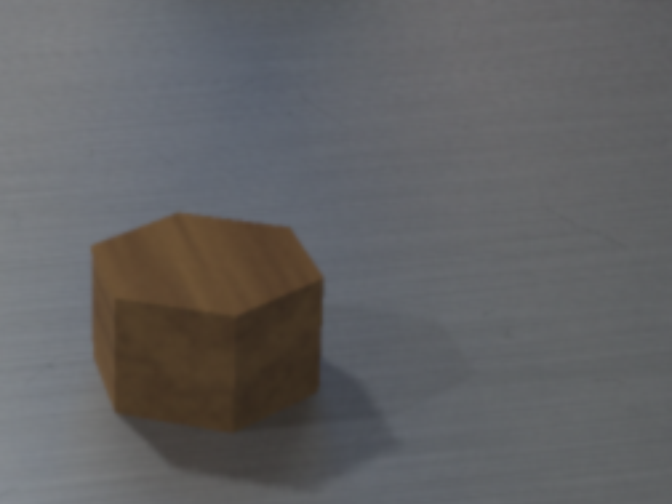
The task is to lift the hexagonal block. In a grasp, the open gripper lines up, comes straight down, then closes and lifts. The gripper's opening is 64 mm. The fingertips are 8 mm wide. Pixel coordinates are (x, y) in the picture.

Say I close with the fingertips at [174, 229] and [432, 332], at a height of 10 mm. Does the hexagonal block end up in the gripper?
No.
